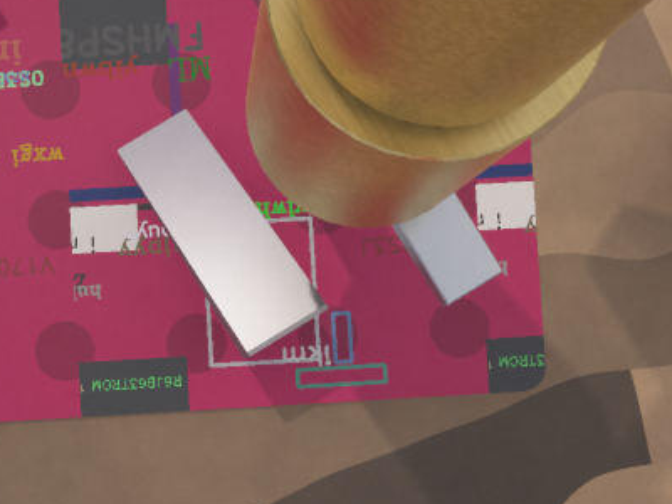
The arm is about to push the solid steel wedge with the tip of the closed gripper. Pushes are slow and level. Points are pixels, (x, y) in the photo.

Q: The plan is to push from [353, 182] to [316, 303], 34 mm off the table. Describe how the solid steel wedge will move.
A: It slides, and turns clockwise by about 5° (seen from above).
